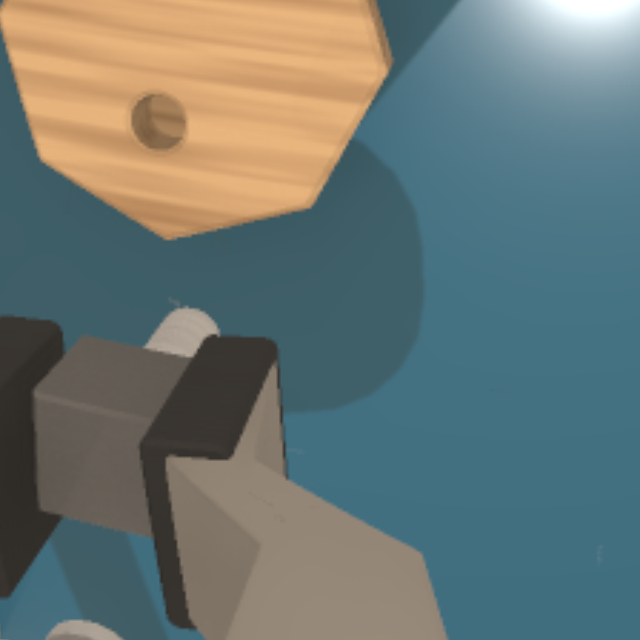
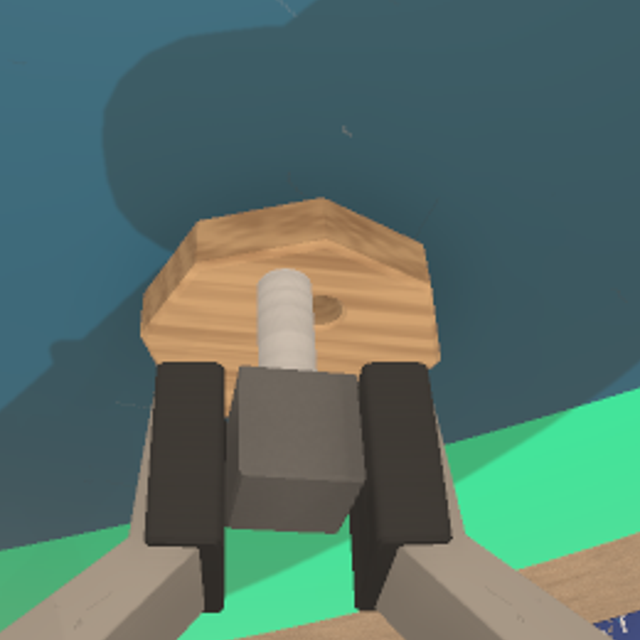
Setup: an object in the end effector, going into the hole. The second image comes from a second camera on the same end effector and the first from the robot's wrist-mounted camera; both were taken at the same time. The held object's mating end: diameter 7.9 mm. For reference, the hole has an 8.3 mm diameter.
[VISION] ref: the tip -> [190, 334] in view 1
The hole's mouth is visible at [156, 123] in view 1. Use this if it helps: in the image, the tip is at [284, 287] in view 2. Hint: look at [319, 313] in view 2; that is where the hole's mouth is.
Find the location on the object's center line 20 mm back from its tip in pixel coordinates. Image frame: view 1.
[146, 403]
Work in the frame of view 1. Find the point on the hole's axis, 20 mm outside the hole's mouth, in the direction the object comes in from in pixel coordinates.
[108, 156]
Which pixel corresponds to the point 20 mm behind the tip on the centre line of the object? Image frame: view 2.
[288, 400]
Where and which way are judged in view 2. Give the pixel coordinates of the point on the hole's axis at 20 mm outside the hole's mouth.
[326, 405]
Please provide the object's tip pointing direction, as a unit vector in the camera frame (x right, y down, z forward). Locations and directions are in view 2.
[0.00, -0.77, 0.64]
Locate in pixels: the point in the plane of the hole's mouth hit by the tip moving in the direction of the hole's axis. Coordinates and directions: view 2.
[281, 211]
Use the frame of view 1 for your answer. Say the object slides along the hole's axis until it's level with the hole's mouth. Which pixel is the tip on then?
[219, 290]
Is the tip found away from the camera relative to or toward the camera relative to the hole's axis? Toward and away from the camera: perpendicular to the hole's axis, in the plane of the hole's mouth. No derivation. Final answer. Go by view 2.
toward
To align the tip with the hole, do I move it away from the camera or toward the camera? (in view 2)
away
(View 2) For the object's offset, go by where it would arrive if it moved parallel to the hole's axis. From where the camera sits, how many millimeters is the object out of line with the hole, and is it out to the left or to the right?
5.5 mm, to the left
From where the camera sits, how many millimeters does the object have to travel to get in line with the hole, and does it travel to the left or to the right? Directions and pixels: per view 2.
5.5 mm, to the right
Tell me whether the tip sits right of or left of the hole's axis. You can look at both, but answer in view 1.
right
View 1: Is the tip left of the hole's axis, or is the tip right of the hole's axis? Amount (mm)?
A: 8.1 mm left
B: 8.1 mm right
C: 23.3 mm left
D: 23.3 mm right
B
